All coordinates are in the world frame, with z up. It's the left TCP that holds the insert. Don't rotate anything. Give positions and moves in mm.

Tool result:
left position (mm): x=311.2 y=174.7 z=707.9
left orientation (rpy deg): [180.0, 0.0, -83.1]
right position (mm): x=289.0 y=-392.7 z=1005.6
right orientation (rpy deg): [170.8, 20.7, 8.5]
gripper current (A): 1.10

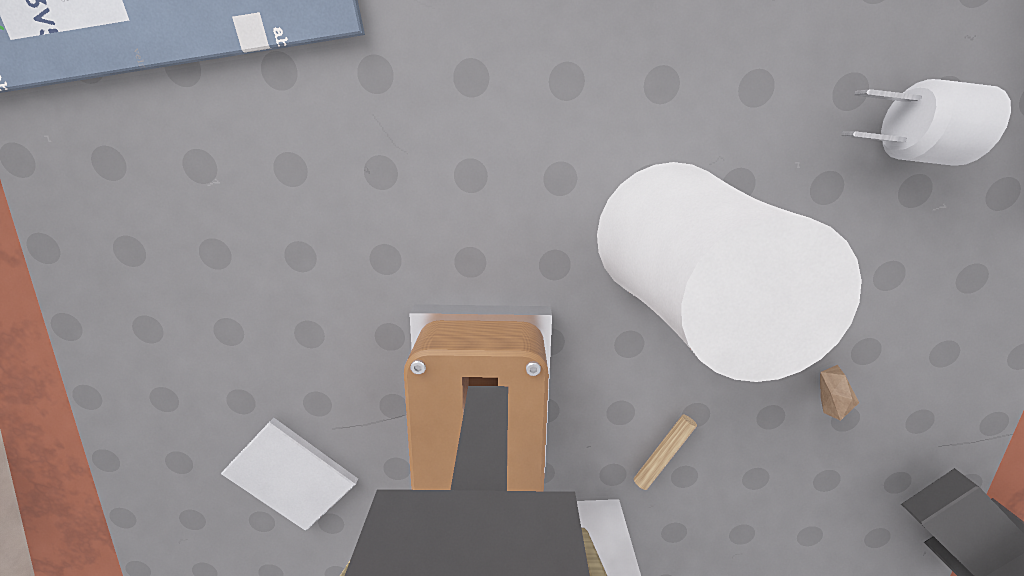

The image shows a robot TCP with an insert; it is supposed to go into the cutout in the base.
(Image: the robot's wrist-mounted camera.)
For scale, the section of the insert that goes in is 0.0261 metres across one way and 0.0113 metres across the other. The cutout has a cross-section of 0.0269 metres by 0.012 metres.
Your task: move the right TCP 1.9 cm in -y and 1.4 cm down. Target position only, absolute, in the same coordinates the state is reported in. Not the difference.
x=289.0 y=-411.7 z=991.6
